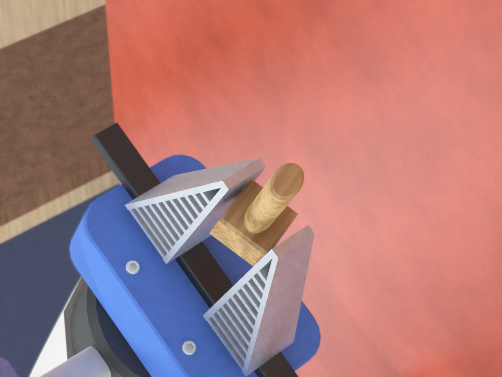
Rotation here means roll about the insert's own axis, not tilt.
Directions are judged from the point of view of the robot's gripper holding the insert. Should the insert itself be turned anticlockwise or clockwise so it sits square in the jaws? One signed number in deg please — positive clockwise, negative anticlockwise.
-18

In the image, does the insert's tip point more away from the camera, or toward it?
Toward

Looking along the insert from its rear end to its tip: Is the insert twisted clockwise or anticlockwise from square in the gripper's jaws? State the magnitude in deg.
18° clockwise

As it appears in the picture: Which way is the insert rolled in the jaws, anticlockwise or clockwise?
Anticlockwise

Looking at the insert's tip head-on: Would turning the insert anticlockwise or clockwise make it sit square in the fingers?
Clockwise
